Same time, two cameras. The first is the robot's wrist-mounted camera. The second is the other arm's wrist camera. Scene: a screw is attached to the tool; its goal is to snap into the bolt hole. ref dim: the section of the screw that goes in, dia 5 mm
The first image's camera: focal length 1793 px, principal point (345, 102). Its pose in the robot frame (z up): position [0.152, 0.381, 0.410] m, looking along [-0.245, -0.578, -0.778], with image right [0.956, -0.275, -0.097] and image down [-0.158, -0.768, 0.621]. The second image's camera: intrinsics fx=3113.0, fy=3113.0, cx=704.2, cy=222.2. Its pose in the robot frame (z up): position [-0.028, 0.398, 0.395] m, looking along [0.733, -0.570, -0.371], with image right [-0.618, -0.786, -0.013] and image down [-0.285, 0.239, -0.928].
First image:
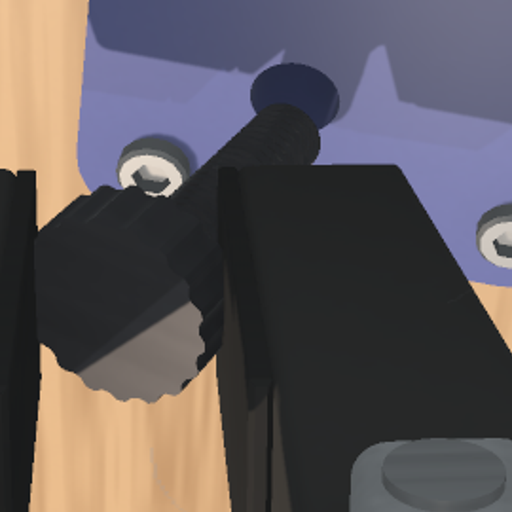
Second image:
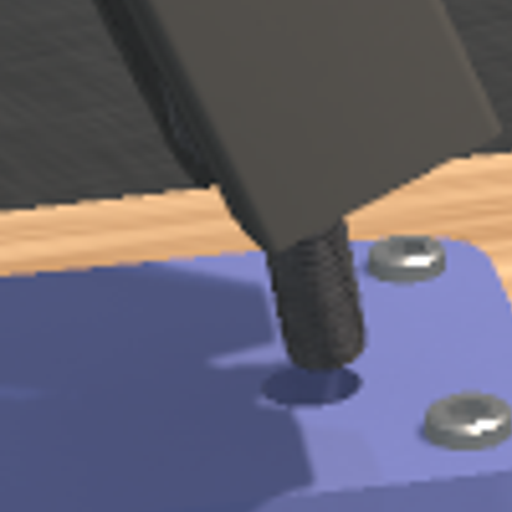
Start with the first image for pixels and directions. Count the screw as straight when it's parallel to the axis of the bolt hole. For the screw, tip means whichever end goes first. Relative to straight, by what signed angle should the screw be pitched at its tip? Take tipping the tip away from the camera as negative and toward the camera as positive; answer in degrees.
+8°
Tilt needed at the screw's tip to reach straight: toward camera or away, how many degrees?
Toward, 8°
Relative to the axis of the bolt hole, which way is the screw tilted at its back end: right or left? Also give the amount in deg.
20° left
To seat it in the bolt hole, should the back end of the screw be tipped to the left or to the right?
right
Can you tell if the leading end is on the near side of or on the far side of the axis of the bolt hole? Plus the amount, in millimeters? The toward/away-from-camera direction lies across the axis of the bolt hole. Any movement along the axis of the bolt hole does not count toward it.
1.0 mm to the far side
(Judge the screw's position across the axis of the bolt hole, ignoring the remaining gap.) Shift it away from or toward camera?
Toward
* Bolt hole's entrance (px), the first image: (294, 99)
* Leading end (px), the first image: (288, 135)
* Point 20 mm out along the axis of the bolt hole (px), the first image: (253, 313)
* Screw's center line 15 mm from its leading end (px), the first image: (177, 245)
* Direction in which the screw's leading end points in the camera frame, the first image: [0.41, -0.42, 0.81]
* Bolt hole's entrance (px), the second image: (311, 385)
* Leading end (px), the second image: (326, 344)
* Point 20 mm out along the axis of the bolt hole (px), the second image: (290, 66)
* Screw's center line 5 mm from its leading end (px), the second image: (314, 283)
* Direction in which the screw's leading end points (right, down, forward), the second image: [0.06, 0.73, 0.69]
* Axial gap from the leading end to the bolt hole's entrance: 2.6 mm
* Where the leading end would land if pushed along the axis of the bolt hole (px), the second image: (329, 383)
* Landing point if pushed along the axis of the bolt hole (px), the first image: (293, 111)
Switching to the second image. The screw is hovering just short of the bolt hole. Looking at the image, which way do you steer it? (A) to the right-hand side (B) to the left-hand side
B
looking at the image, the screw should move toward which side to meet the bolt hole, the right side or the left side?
the left side
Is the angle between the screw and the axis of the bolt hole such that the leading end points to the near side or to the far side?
Far side
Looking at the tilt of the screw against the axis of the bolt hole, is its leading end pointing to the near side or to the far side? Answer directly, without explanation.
Far side
